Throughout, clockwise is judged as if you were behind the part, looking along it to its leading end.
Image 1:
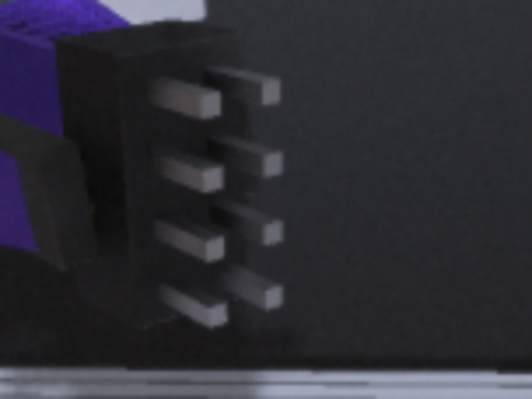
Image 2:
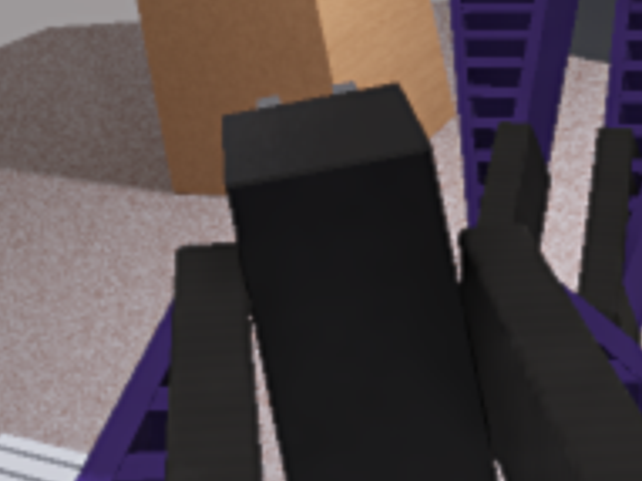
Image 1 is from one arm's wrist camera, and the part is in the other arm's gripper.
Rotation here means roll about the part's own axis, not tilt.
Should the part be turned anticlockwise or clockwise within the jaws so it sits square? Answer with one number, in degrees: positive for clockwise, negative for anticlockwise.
7
